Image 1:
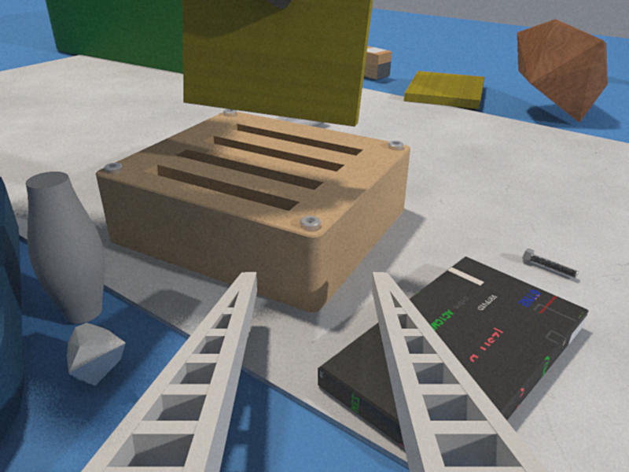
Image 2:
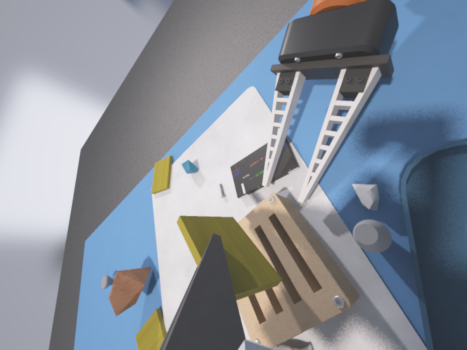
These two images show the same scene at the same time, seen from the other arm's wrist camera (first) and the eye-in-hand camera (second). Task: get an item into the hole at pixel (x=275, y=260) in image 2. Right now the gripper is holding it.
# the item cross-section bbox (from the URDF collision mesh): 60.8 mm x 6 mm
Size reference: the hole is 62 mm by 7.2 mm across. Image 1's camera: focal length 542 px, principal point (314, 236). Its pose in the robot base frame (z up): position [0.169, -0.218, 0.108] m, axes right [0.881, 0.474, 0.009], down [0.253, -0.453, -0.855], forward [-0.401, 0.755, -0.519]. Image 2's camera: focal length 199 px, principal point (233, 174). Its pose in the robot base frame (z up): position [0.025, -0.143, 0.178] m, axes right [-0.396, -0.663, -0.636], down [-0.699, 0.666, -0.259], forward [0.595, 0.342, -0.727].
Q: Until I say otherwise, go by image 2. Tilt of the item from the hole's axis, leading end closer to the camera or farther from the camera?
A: closer

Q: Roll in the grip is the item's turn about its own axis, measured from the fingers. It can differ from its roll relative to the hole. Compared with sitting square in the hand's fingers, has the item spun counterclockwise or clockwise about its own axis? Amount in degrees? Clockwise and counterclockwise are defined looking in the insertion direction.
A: clockwise, 2.3 degrees

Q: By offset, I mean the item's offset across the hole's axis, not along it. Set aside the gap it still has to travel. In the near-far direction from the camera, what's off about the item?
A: It's too far from the camera.

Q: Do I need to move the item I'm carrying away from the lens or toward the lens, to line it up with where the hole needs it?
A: I need to move it toward the lens.

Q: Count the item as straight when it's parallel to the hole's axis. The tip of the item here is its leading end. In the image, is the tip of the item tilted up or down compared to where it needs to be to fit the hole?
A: up

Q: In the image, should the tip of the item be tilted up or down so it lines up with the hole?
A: down

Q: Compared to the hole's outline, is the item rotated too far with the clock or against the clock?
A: against
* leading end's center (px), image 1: (269, 113)
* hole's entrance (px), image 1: (245, 168)
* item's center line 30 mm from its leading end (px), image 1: (274, 19)
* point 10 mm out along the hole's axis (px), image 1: (244, 142)
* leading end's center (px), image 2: (252, 246)
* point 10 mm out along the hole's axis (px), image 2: (268, 260)
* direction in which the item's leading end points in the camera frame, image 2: [0.73, 0.16, 0.66]
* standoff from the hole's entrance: 23.2 mm
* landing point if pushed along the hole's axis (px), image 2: (268, 246)
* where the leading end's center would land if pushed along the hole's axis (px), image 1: (271, 175)

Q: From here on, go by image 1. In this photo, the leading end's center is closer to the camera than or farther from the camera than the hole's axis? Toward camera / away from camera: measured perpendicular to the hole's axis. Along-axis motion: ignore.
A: closer

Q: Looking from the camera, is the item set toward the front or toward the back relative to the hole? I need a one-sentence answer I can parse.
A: It is set toward the front.

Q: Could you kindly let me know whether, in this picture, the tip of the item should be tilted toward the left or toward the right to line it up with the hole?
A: The tip should be tilted toward the right.

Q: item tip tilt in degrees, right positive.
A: -5.4
